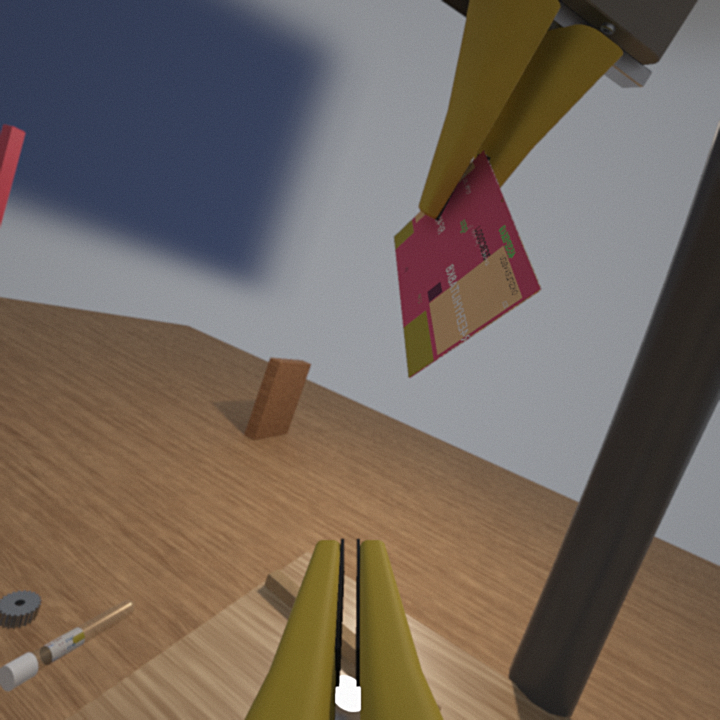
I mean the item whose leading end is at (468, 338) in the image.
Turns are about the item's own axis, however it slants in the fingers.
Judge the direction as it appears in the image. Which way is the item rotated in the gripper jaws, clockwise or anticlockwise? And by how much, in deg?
13.0 degrees clockwise
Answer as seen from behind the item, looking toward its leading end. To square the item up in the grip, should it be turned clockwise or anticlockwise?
clockwise
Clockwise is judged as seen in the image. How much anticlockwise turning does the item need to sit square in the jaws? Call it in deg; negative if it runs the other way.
13.0
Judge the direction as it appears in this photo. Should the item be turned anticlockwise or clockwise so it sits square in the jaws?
anticlockwise
